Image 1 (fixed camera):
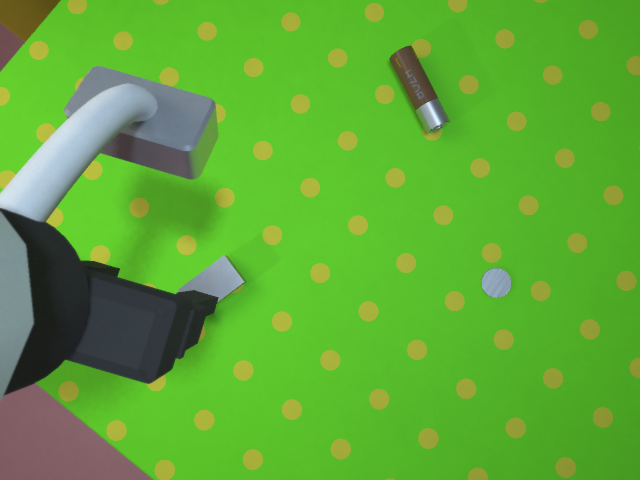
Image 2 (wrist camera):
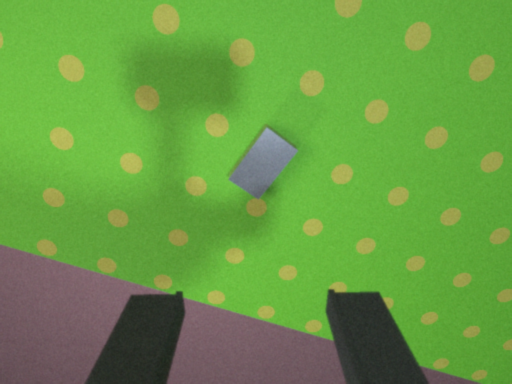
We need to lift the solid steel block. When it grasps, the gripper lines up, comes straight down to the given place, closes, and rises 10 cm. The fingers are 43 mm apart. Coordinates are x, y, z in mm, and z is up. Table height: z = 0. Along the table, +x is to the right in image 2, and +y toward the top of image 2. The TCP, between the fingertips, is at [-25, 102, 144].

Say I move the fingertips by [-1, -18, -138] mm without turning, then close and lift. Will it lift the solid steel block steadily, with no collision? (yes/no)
no

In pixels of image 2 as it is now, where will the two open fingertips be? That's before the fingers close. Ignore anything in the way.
[224, 183] and [281, 182]

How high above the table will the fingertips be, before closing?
6 mm
